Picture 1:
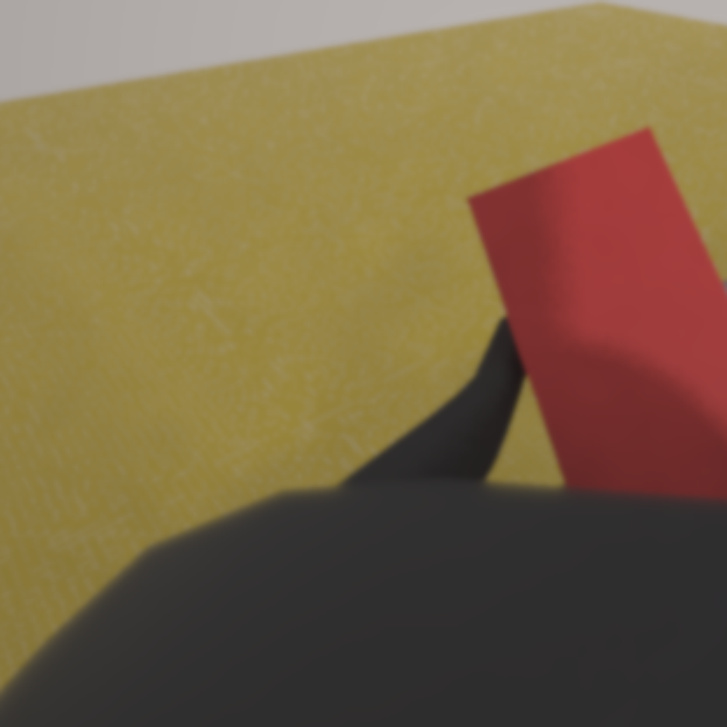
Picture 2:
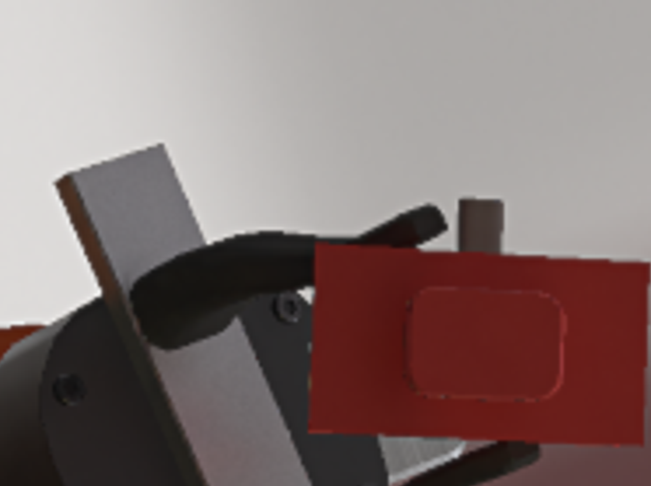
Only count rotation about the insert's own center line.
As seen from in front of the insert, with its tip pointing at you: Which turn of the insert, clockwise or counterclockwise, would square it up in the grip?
counterclockwise
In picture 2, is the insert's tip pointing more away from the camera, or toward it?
toward
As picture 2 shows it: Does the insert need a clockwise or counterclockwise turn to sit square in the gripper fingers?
counterclockwise
